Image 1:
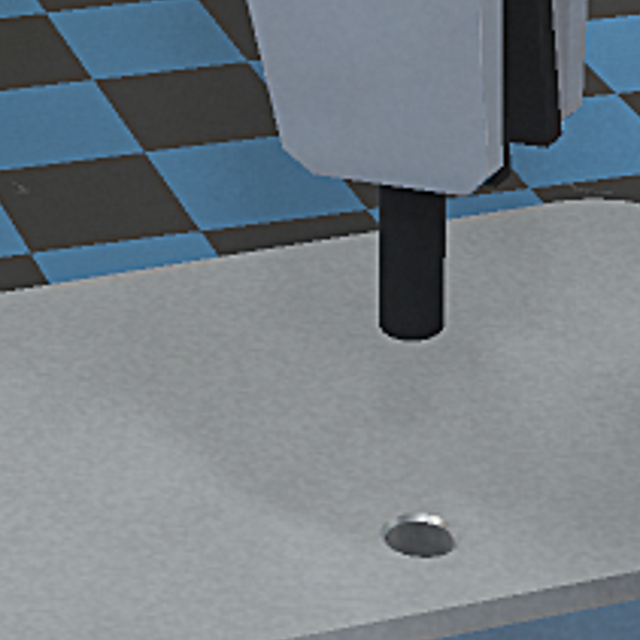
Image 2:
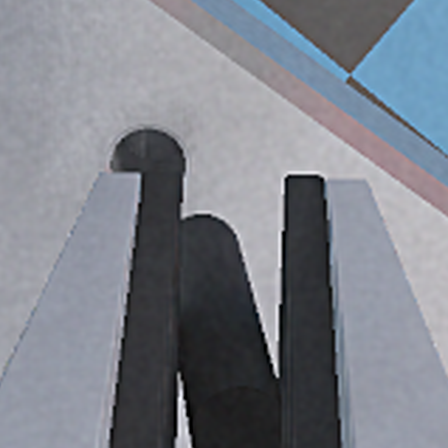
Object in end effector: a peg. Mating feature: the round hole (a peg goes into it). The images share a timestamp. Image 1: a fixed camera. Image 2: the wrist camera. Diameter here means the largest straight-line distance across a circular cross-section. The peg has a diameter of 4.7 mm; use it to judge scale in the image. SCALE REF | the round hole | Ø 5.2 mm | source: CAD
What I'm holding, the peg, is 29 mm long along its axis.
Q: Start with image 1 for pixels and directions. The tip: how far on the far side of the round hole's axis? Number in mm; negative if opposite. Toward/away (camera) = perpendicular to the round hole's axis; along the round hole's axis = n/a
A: -4

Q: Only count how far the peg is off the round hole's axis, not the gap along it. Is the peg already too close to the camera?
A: Yes

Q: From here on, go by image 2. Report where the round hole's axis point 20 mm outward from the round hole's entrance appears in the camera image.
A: (132, 248)

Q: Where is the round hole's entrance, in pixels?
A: (148, 166)

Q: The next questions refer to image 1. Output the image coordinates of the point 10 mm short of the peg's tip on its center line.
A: (412, 206)

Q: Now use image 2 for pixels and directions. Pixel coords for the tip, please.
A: (200, 251)

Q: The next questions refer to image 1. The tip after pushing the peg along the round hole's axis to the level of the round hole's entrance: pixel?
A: (393, 559)

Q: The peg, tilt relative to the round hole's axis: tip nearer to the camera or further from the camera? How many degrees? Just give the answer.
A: further, 3.9 degrees

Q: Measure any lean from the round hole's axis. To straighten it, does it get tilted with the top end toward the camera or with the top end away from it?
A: Top away

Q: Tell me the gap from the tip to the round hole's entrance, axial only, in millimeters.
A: 20 mm

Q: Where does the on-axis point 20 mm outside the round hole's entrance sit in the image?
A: (438, 306)

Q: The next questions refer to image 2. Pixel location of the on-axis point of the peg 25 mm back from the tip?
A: (234, 406)

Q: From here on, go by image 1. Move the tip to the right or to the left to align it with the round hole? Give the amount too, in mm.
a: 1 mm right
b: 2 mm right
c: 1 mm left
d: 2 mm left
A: b

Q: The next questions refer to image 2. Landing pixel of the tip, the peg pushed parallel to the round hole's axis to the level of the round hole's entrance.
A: (207, 168)

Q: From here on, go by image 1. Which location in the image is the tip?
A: (411, 323)

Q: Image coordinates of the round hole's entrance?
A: (420, 535)

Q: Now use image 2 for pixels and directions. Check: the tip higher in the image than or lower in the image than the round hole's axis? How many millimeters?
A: 0 mm

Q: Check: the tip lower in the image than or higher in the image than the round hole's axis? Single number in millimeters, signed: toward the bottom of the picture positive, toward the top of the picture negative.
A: 0
